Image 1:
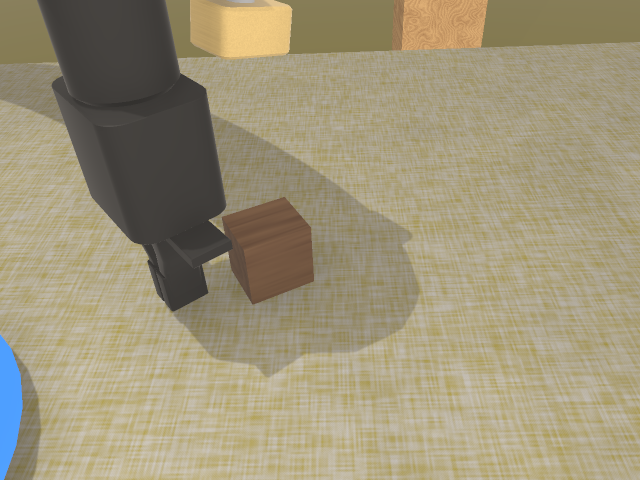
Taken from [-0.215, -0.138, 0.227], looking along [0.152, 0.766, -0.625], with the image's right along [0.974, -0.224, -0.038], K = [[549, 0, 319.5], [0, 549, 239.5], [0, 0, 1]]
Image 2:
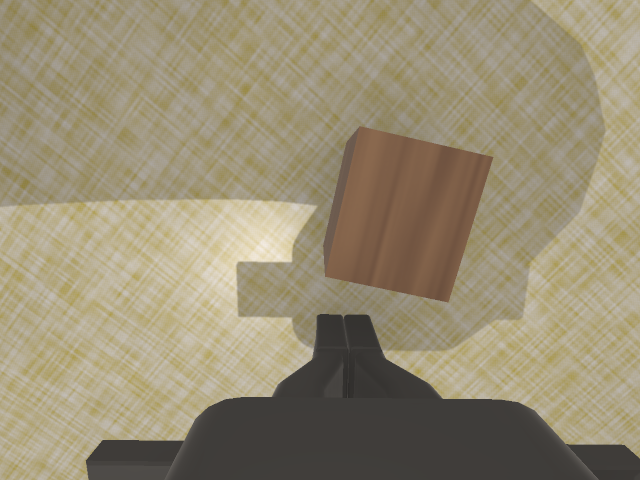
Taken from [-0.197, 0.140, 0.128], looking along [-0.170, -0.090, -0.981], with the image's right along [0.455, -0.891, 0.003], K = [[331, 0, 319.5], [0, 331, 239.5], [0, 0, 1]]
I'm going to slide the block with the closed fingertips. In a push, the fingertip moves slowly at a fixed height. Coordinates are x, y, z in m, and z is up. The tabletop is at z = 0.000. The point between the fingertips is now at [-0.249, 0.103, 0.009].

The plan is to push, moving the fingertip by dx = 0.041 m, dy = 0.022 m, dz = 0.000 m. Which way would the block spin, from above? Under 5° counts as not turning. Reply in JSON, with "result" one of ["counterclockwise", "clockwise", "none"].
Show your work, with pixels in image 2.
The push goes from [342, 341] to [341, 224].
In image 2, it goes mostly up.
The center of mass is at [389, 210]. Projected to the push's height, it's at [383, 207].
The push's line passes left of the center of mass.
Pushing up, left of the center of mass, turns it clockwise.
Answer: {"result": "clockwise"}

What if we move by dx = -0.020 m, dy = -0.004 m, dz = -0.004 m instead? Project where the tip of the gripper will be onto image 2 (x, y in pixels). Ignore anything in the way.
[327, 379]
